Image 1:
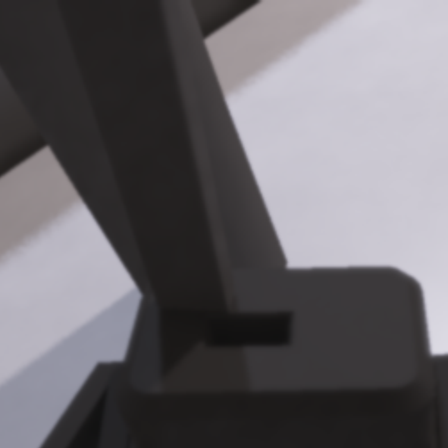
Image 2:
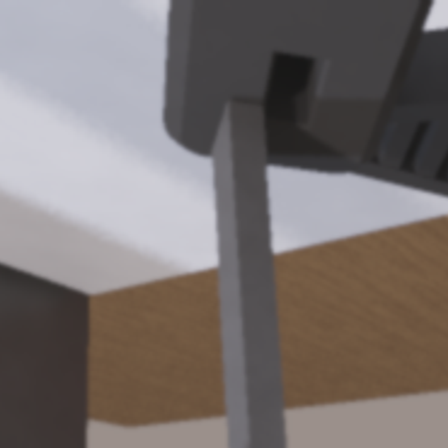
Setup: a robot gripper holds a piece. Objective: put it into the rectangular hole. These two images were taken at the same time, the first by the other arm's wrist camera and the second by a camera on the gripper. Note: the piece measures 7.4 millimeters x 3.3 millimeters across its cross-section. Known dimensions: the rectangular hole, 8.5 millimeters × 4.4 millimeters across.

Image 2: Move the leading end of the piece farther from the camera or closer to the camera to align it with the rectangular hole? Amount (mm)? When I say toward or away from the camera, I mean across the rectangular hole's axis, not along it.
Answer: closer, 5.0 mm
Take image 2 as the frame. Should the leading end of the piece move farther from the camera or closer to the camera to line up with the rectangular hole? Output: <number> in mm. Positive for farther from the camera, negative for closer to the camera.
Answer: -5.0
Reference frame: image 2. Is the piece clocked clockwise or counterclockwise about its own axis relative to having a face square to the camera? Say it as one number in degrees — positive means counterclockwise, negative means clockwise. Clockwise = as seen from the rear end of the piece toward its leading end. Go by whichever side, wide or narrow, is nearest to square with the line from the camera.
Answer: -16
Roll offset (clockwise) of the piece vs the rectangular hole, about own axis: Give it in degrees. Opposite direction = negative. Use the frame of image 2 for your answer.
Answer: +7
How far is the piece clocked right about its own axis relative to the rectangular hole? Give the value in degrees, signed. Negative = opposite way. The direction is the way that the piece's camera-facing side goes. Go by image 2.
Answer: +7
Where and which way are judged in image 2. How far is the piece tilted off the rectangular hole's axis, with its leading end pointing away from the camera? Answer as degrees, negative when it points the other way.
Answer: 0
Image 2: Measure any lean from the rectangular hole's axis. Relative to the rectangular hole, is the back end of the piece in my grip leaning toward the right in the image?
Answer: Yes
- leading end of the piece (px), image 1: (196, 298)
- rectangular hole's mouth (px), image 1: (247, 329)
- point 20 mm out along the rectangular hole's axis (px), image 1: (214, 139)
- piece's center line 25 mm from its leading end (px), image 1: (133, 57)
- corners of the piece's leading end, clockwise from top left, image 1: (165, 285), (235, 289), (228, 312), (157, 307)
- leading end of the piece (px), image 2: (236, 129)
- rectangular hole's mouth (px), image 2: (292, 93)
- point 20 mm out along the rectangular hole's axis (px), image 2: (290, 285)
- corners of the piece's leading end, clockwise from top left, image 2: (228, 100), (262, 106), (244, 157), (211, 152)
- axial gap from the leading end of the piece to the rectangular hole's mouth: 0.3 mm
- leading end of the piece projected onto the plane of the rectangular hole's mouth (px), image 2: (236, 127)
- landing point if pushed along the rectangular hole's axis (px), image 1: (197, 300)
